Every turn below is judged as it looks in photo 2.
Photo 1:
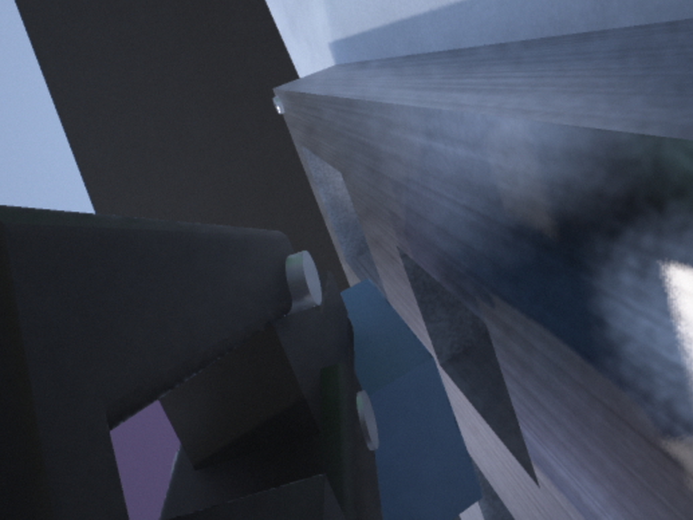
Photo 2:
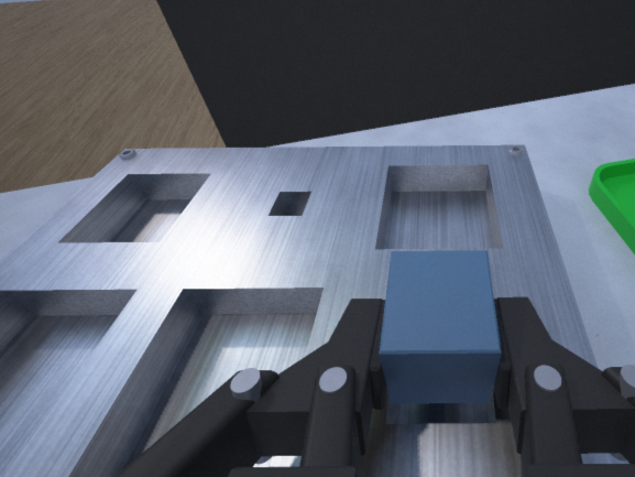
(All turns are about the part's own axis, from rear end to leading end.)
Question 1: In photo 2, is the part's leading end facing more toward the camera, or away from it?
Away
